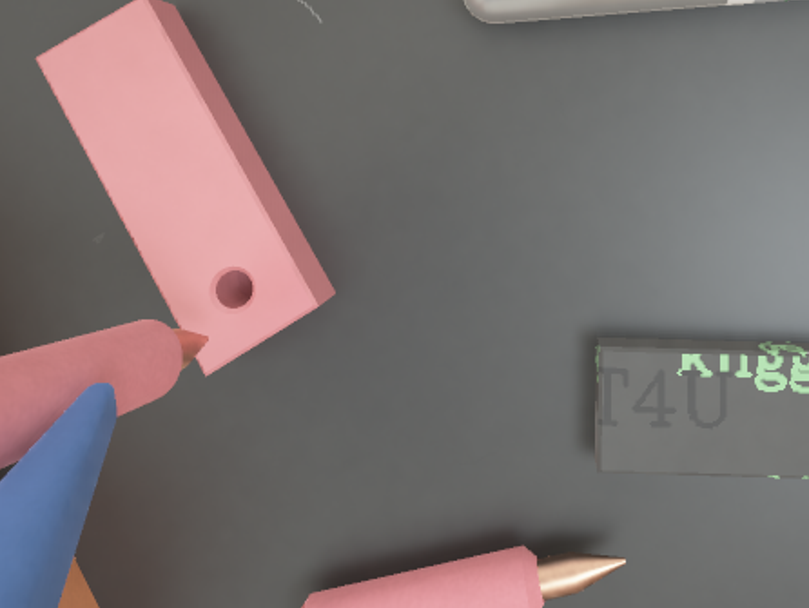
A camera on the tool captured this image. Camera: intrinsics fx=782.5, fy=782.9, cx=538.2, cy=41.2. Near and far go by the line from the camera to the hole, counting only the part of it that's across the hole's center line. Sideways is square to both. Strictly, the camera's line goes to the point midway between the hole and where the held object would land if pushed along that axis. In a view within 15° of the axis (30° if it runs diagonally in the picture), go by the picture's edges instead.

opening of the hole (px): [232, 290]
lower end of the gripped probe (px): [206, 338]
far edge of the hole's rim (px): [215, 299]
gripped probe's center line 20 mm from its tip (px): [125, 367]
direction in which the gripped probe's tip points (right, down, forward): [0.09, 0.20, 0.98]
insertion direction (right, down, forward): [0.00, 0.12, 0.99]
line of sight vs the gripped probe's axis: 28°
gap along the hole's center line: 7.0 mm
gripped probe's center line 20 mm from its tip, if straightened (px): [138, 379]
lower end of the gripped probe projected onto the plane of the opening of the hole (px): [224, 327]

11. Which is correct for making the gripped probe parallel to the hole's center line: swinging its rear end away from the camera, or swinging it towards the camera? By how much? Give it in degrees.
towards, 2°

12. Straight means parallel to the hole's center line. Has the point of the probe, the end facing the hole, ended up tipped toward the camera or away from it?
Toward the camera

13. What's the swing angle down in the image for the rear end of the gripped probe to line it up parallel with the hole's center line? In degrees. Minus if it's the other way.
6

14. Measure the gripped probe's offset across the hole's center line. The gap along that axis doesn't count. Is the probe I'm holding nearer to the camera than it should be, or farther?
It's farther than it should be.

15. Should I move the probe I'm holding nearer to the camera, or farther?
I should move it nearer.
